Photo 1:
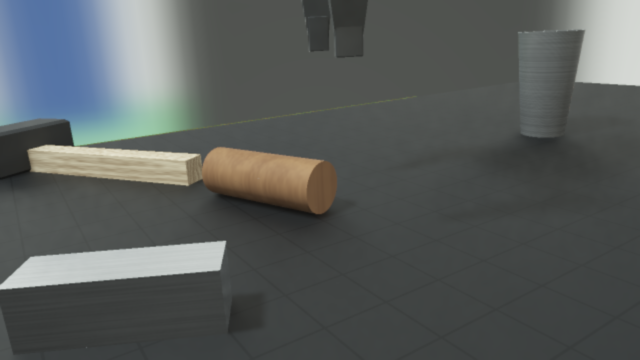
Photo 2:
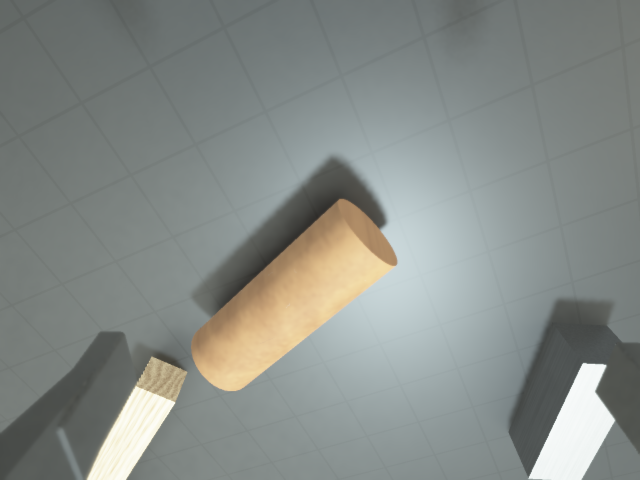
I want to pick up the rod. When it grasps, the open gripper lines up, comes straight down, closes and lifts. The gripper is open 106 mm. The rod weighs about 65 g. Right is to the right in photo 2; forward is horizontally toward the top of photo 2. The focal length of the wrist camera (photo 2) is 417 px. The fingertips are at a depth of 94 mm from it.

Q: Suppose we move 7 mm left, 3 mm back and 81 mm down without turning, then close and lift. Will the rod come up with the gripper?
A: No.

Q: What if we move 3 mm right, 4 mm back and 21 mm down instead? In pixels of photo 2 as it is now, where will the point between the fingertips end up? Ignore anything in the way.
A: [369, 317]

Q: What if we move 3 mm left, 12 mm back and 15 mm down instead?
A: [348, 356]

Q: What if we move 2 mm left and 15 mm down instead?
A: [352, 320]

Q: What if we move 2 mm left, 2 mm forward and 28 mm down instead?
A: [352, 283]

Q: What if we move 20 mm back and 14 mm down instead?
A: [358, 379]

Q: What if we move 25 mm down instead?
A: [359, 296]

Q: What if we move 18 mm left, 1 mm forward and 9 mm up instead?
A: [281, 385]
